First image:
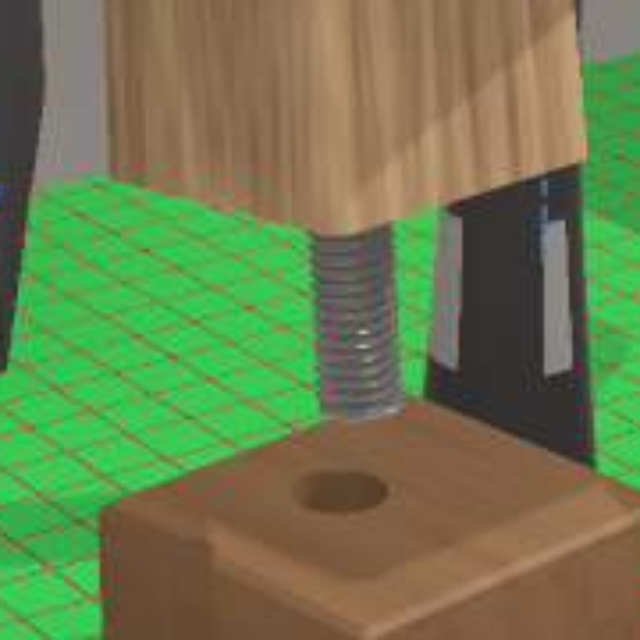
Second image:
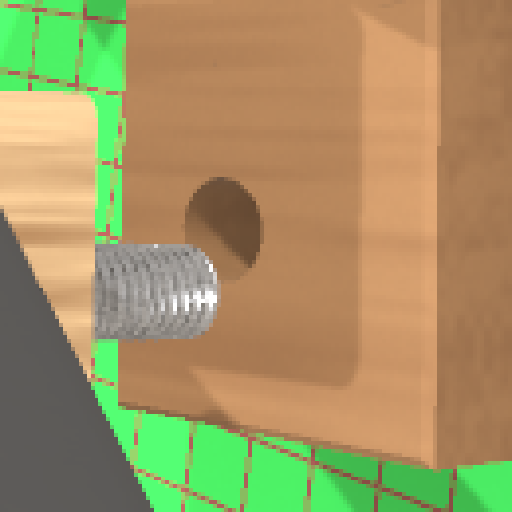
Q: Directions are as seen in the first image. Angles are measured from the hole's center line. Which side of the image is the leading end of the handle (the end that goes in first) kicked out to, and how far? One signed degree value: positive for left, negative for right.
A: -3°
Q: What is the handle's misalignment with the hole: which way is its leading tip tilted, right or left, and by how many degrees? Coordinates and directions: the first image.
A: Right, 3 degrees
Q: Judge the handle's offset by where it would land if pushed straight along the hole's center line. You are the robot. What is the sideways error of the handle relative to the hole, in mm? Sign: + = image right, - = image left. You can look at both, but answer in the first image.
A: +2.1 mm
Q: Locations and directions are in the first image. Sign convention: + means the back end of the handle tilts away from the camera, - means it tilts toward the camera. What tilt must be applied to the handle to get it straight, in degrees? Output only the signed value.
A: -4
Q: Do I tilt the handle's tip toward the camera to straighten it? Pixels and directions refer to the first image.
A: No.
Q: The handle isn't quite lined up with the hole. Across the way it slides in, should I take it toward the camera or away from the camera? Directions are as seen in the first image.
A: away
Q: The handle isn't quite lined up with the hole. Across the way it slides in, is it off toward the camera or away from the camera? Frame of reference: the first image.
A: toward
